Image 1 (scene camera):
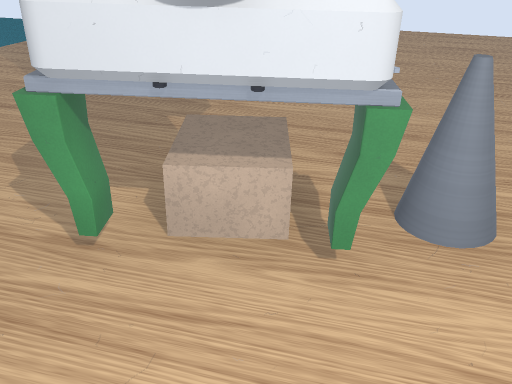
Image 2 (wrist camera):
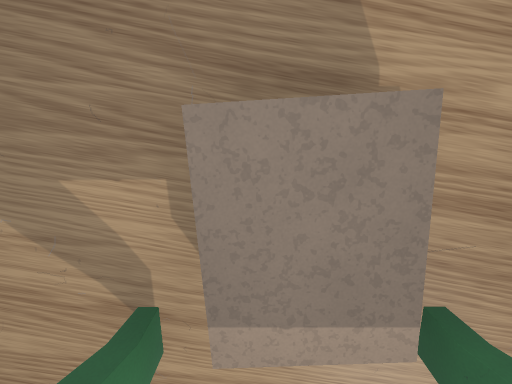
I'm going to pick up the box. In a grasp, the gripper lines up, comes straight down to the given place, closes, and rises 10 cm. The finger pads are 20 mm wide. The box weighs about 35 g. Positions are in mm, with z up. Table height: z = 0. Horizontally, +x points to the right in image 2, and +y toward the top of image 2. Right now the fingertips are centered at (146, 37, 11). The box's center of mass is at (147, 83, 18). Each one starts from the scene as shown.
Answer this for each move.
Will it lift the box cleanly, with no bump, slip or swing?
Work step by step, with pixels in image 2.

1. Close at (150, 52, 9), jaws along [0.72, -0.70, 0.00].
Open fingertips: (202, 203) and (385, 369)
Their height above the table: 9 mm
Way in: a finger hits the box at (207, 204).
Answer: No.

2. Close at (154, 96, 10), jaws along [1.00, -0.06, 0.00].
Open fingertips: (170, 165) and (469, 183)
Their height above the table: 10 mm
Way in: clear.
The fingers overlap it by 25 mm from their tips.
Width at the pads: 56 mm
Once gripped, the pads press on it head-on.
Weight: about 35 g
Center of mass: (301, 222), 14 mm horizontally from the middle of where it's gripped
The pads can hold that.
Answer: Yes.

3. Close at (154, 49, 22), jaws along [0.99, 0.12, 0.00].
Open fingertips: (171, 338) and (471, 312)
Their height above the table: 22 mm
Way in: clear.
The fingers overlap it by 14 mm from their tips.
Width at the pads: 55 mm
Once gripped, the pads press on it head-on.
Weight: about 35 g
Center of mass: (301, 222), 32 mm horizontally from the middle of where it's gripped
The pads can hold that.
Answer: Yes.
